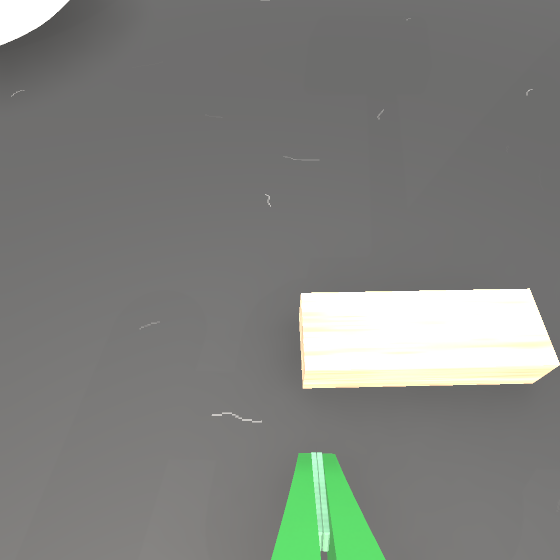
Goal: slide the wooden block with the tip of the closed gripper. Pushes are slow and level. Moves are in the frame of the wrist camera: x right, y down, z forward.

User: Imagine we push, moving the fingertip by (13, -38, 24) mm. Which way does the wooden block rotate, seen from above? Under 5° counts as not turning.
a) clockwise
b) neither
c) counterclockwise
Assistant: a

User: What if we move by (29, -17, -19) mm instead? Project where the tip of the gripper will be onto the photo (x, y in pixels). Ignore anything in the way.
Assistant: (440, 424)

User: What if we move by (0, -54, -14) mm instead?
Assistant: (320, 272)

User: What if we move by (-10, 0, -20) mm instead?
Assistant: (283, 494)
